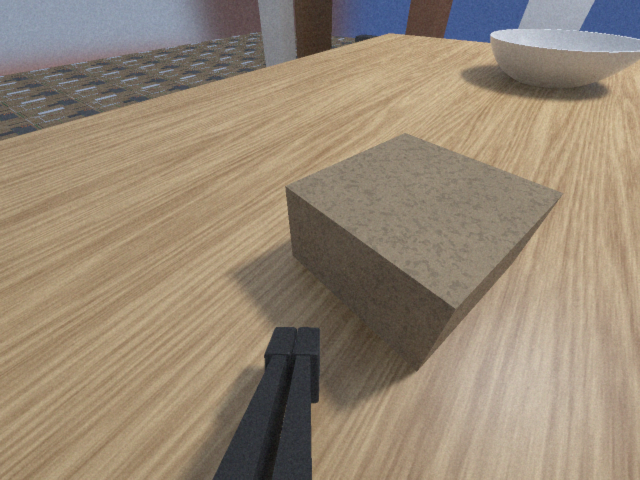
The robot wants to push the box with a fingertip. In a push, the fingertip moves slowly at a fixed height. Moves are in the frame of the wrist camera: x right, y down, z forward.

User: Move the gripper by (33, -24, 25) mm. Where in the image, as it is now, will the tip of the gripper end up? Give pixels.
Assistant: (371, 275)

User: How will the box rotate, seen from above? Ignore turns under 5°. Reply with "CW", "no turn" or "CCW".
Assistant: no turn
